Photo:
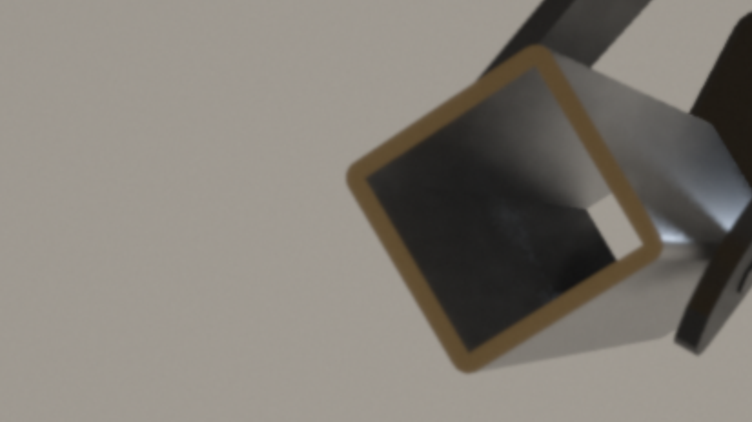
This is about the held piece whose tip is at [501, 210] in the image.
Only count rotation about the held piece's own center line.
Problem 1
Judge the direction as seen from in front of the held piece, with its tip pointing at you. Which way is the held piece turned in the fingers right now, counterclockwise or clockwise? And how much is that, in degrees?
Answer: 30° clockwise

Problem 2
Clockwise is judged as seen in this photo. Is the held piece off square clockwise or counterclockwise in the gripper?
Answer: Clockwise

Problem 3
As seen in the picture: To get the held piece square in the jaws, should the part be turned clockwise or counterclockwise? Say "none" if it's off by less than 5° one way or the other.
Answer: Counterclockwise

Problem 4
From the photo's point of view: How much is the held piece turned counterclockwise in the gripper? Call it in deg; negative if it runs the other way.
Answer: -30
